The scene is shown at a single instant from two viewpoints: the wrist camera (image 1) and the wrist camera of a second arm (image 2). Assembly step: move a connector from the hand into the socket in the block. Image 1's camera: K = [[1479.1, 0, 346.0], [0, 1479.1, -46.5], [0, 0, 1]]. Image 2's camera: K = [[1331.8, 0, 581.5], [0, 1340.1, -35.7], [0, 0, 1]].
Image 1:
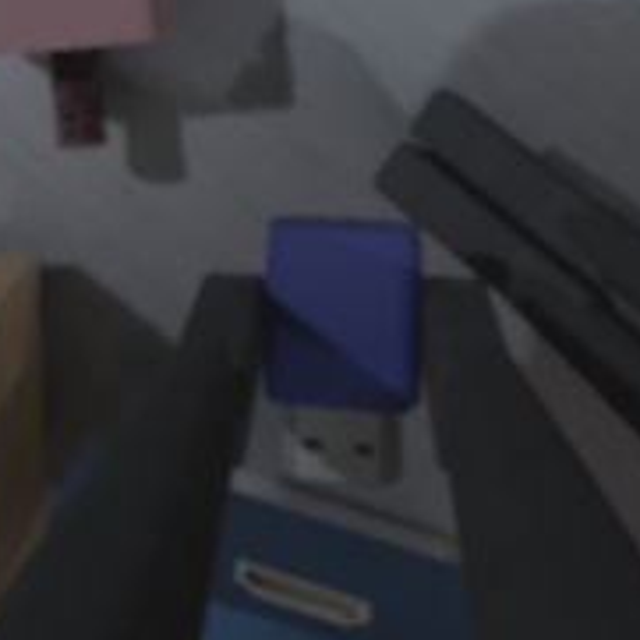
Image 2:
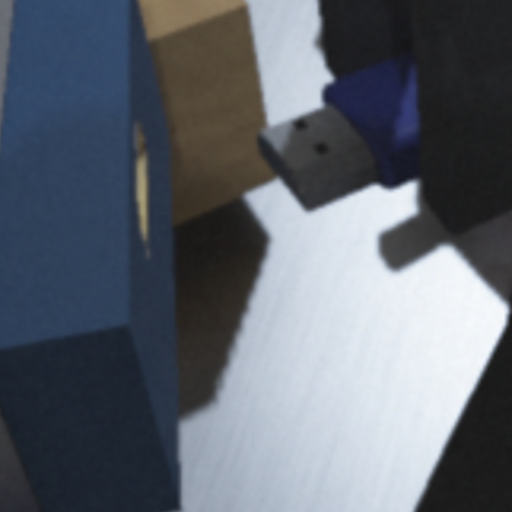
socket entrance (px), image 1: (302, 596)
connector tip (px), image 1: (341, 476)
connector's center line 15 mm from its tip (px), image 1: (343, 350)
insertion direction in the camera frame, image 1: [-0.33, 0.94, 0.05]
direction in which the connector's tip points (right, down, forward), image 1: [-0.02, 1.00, 0.04]
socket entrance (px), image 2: (141, 180)
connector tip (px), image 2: (278, 167)
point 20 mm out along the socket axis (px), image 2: (328, 148)
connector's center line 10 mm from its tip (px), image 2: (360, 134)
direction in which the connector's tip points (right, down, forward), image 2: [-0.84, 0.31, -0.46]
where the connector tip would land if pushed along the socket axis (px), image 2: (144, 190)
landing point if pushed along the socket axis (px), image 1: (301, 588)

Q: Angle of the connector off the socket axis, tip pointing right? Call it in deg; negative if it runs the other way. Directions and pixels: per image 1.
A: 18

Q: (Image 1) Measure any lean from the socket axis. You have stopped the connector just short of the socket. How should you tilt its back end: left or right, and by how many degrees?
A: Right, 18°

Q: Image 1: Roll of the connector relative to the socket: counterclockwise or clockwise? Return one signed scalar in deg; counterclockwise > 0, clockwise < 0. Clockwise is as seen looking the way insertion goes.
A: -12

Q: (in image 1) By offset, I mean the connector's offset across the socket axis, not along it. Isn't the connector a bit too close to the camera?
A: No

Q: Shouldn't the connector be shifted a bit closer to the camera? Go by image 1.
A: Yes

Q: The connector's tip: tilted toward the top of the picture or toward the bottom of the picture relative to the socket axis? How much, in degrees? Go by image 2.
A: down, 12 degrees

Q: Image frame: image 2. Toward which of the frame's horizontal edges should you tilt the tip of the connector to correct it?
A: Toward the top edge
